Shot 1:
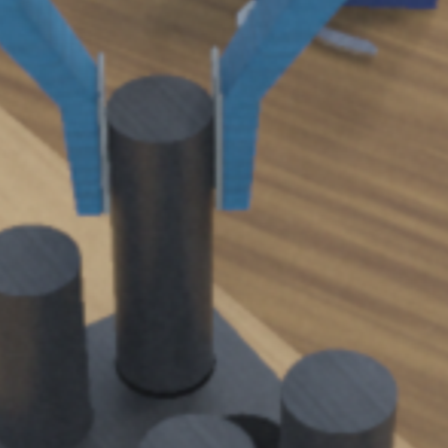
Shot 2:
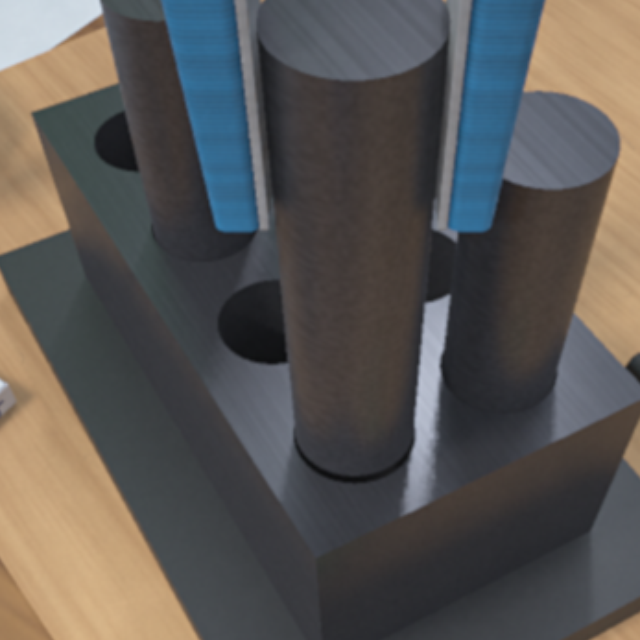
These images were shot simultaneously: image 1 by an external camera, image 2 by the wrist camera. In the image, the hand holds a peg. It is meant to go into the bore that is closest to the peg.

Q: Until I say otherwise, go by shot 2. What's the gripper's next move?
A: It's lined up and straight, so slide it straight in.
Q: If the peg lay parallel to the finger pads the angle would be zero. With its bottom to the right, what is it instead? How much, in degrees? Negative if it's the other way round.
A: 0
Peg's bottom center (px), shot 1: (164, 356)
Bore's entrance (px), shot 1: (165, 362)
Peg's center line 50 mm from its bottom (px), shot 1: (161, 187)
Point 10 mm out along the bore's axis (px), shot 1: (164, 330)
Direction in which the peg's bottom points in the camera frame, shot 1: [0.07, 0.75, 0.66]
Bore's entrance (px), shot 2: (354, 432)
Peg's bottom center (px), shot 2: (354, 426)
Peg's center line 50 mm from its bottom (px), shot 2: (353, 185)
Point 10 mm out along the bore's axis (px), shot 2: (354, 396)
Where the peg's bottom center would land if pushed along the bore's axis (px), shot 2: (354, 432)
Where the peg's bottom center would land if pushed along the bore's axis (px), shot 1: (165, 362)
